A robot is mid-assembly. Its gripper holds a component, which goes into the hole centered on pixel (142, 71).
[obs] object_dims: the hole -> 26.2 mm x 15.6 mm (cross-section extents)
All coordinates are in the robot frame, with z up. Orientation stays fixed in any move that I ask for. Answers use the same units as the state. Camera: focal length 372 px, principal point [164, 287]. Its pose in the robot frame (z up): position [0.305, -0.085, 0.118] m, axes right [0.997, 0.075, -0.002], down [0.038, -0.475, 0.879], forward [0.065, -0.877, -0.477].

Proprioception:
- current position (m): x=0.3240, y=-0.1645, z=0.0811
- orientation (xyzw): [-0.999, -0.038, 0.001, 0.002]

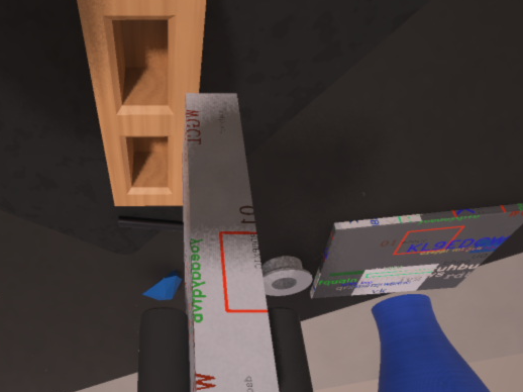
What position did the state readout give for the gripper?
x=0.3240, y=-0.1645, z=0.0811
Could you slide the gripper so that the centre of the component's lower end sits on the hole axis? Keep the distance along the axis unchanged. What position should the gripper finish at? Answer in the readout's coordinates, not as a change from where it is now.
x=0.3034, y=-0.1555, z=0.0811
